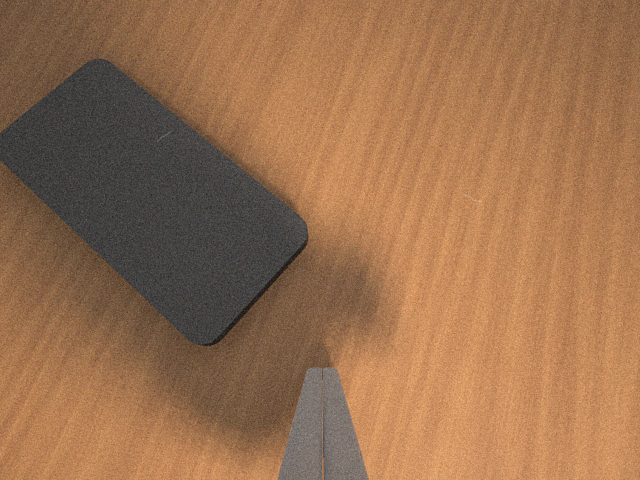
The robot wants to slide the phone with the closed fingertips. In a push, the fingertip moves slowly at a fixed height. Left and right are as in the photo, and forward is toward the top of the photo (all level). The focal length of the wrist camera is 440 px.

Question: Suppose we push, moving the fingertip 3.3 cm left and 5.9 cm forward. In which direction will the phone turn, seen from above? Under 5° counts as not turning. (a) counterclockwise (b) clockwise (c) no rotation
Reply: a

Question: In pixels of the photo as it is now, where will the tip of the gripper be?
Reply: [245, 230]

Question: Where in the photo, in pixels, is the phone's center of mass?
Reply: [148, 189]

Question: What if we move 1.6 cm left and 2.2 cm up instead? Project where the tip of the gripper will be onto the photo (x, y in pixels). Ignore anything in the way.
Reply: [275, 371]

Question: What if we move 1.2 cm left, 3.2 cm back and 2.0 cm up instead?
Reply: [284, 474]

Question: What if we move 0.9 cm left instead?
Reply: [299, 372]

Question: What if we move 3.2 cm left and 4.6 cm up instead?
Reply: [211, 369]
